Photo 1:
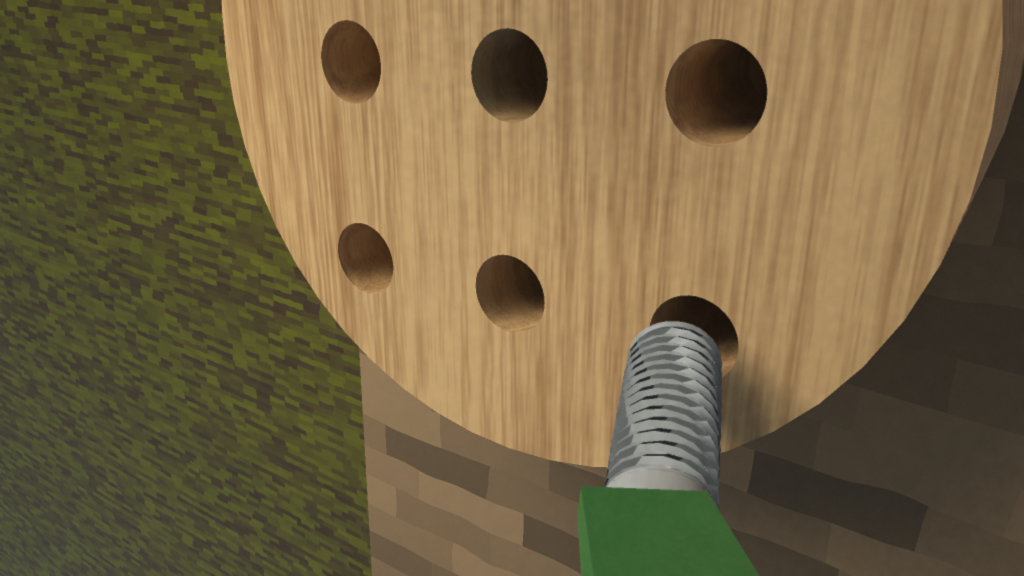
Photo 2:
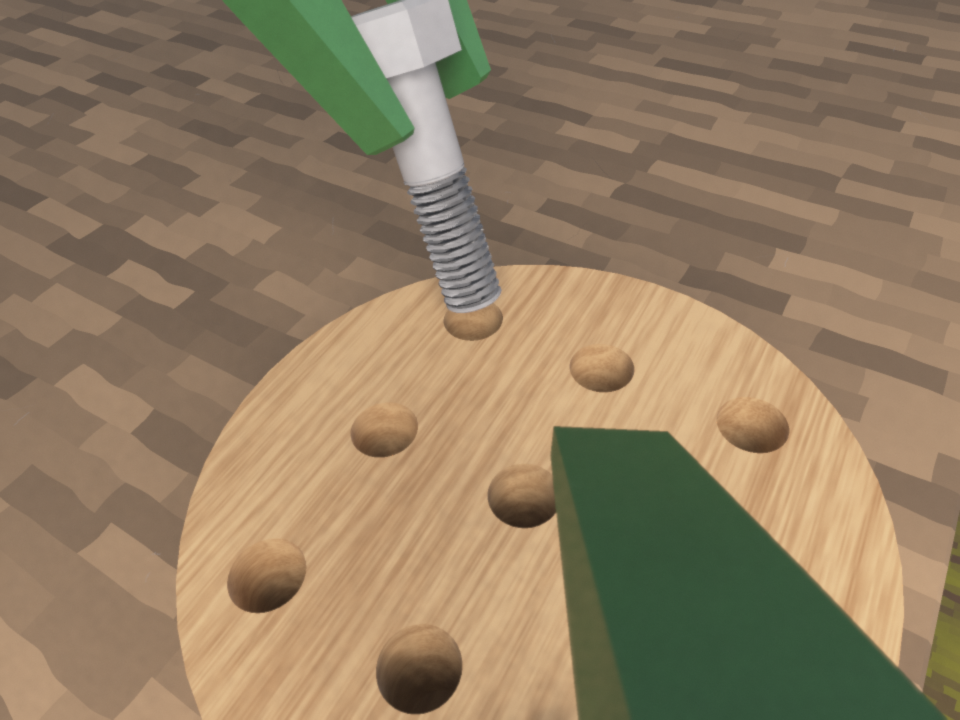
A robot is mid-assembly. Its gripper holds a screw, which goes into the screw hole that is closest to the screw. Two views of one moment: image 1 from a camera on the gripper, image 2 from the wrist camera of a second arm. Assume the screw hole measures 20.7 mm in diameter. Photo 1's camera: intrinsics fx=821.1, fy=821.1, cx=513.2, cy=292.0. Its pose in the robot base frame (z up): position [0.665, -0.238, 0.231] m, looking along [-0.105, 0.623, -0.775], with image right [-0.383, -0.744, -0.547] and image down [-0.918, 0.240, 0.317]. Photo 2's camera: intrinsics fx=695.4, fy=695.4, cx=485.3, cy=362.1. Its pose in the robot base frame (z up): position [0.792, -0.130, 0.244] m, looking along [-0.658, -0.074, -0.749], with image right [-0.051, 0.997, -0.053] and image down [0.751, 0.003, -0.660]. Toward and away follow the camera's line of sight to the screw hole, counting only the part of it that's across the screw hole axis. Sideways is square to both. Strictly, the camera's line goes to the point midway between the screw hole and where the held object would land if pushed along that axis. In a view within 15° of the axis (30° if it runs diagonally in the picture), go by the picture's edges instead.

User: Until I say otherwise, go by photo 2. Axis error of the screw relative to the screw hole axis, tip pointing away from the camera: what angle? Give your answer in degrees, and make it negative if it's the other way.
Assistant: -19
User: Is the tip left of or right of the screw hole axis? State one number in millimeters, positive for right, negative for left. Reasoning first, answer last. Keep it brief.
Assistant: Tip at (474, 299), screw hole at (473, 319)
Gap along the axis ≈ 8.7 mm
Pushed straight in, it lands at (475, 317)
Its miss has a component of 2.7 px right
Scale that way ≈ 2.88 px/mm
Offset = 2.7 / 2.88 = 0.9 mm
Final answer: 0.9
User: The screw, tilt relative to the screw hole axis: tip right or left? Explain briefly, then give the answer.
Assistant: Tip at (474, 299)
50 mm back along its center line: (428, 155)
If it were straight, that would be at (462, 171)
The difference has a component of 33.0 px left
At about 3.4 px/mm, that's 33.0 / 3.4 = 9.7 mm
Its rear end leans asin(9.7 / 50) = 11° that way, so its tip points right
Final answer: Right
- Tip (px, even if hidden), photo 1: (674, 357)
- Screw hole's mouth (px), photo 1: (692, 339)
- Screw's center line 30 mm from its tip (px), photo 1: (665, 452)
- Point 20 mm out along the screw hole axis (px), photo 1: (655, 375)
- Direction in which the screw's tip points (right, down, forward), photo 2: [0.27, 0.83, 0.48]
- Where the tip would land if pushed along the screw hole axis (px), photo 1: (690, 343)
